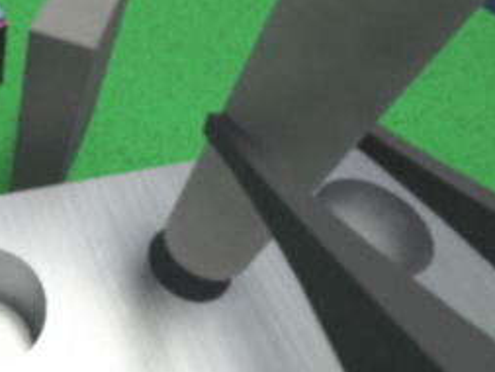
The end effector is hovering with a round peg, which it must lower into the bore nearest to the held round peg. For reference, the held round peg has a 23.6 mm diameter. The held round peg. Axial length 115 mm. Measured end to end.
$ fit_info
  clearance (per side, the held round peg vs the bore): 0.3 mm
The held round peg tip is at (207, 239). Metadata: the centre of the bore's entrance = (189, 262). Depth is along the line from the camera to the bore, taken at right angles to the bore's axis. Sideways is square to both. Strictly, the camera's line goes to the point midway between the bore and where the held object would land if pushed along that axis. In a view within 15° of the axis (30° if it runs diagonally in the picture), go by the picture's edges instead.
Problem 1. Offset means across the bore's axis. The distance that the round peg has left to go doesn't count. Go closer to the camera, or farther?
Closer.
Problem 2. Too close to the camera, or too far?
Too far.
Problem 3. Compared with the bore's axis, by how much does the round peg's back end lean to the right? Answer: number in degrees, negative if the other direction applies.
-3
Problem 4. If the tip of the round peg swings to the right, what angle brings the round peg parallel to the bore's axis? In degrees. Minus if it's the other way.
-3
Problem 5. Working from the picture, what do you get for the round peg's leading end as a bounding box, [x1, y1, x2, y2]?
[164, 203, 252, 279]
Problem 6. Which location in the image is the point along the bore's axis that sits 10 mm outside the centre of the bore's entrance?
(201, 247)
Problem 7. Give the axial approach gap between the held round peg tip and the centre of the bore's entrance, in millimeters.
9.6 mm
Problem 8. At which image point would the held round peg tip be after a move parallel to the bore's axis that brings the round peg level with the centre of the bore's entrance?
(195, 253)
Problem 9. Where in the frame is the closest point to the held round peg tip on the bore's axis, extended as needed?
(201, 248)
